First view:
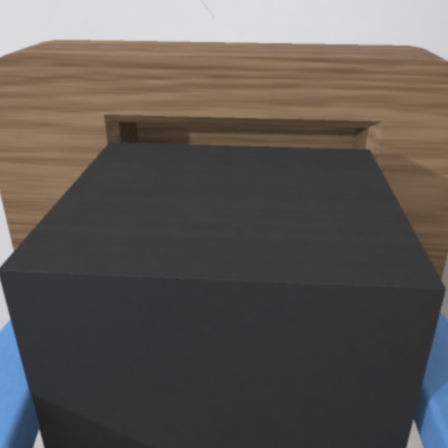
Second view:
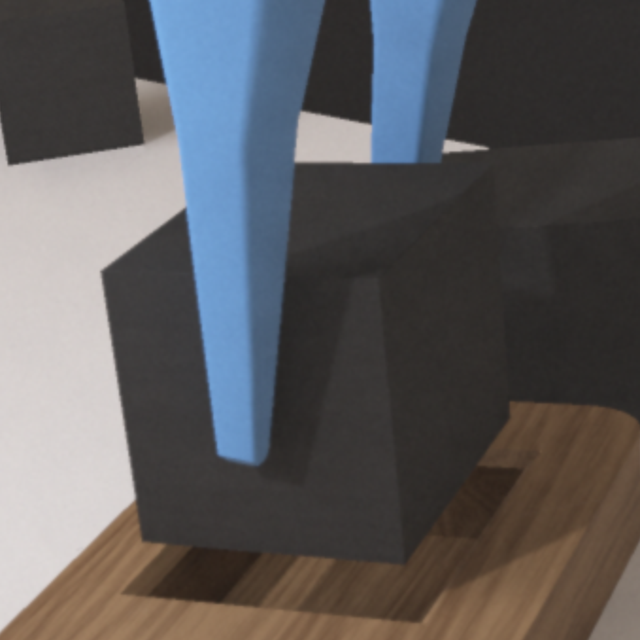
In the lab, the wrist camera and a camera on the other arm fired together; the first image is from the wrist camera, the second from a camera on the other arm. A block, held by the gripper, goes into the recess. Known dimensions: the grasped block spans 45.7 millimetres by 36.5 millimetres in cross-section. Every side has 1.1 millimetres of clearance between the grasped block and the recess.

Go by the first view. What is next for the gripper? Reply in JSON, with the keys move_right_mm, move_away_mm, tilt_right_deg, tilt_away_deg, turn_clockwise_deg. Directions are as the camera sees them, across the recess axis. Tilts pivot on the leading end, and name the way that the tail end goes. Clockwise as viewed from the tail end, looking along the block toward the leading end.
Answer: {"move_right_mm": 0.3, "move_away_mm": 0.1, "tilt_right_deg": 0, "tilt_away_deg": 0, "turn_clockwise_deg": 0}
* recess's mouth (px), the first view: [240, 217]
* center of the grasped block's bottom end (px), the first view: [237, 234]
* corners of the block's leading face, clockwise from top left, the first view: [109, 142], [369, 149], [346, 313], [128, 304]
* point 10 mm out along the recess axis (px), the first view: [237, 245]
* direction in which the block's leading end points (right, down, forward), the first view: [0.06, -0.42, 0.91]
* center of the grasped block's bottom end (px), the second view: [334, 477]
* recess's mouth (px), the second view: [340, 519]
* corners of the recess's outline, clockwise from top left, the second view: [277, 441], [523, 456], [416, 614], [139, 588]
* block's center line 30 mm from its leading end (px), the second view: [311, 268]
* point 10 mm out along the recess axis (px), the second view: [332, 453]
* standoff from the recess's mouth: 6 mm
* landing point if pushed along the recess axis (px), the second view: [338, 520]
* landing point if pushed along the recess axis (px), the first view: [239, 217]
